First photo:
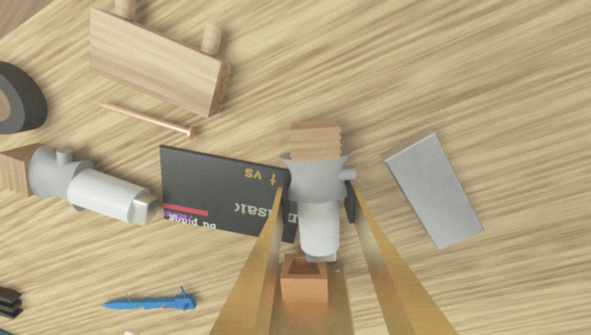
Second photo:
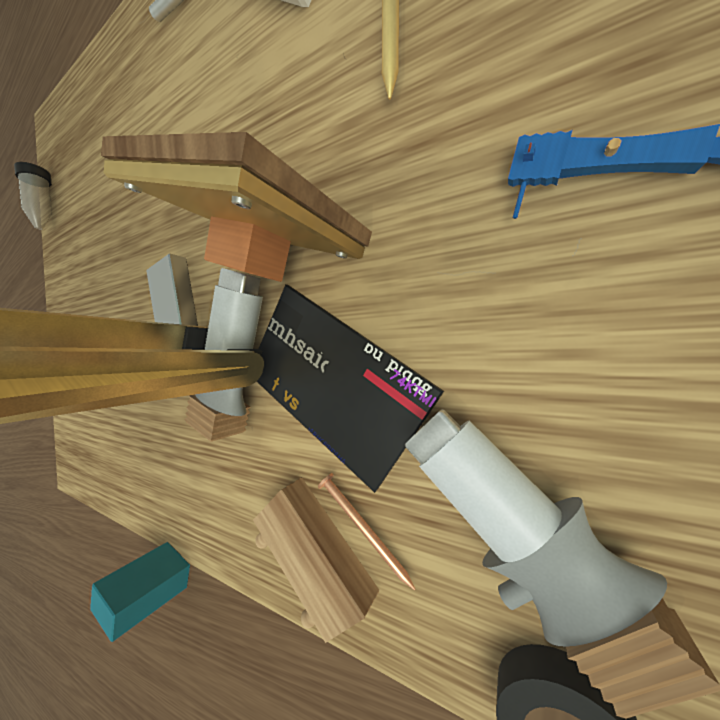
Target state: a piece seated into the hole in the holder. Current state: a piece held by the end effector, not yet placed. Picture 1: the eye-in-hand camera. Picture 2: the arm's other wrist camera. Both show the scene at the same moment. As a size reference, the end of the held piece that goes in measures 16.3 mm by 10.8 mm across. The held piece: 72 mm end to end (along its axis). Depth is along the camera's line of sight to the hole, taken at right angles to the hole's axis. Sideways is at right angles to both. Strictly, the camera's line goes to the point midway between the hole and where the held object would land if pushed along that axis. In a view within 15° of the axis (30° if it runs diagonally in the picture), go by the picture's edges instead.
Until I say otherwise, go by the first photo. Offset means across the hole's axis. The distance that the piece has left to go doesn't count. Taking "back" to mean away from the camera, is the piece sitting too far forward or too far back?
too far back
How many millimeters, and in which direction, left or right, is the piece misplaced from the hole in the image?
9.0 mm, right
